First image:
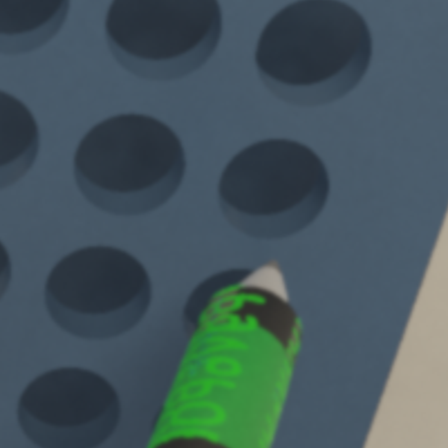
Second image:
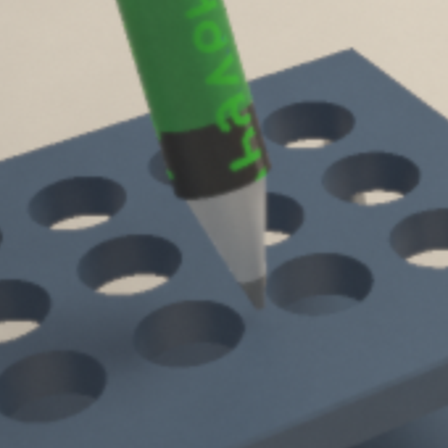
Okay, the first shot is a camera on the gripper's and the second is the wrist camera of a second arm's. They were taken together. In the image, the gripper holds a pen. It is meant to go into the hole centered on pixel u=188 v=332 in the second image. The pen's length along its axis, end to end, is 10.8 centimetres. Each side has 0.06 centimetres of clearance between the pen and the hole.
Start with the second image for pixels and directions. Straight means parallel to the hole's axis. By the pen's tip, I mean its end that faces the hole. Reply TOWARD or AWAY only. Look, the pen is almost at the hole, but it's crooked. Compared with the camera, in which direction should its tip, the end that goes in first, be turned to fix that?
AWAY

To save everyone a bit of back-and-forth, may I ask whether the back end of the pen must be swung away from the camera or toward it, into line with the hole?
Toward

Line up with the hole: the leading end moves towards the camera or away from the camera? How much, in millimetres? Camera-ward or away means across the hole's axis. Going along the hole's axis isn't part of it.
1.0 mm towards

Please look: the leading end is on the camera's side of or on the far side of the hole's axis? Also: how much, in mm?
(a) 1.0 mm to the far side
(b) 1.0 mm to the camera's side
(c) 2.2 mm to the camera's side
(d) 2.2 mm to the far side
a

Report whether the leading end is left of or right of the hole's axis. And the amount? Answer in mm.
7.4 mm right

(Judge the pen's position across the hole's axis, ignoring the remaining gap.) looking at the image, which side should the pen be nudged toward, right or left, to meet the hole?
left

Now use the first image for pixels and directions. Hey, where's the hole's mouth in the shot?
[236, 315]

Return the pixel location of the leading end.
[273, 264]

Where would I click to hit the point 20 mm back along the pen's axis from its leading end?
[238, 363]

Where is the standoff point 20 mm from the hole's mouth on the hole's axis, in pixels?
[261, 420]

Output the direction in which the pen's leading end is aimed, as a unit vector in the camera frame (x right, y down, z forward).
[0.29, -0.50, 0.82]

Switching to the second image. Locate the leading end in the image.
[260, 307]

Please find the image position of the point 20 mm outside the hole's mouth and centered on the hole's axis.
[165, 159]

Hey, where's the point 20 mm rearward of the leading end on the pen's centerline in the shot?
[205, 121]

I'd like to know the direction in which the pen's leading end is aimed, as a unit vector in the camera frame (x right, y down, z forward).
[0.26, 0.94, 0.23]

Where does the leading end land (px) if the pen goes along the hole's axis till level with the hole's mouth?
[261, 317]

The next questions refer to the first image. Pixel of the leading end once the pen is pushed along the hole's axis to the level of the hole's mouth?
[271, 258]
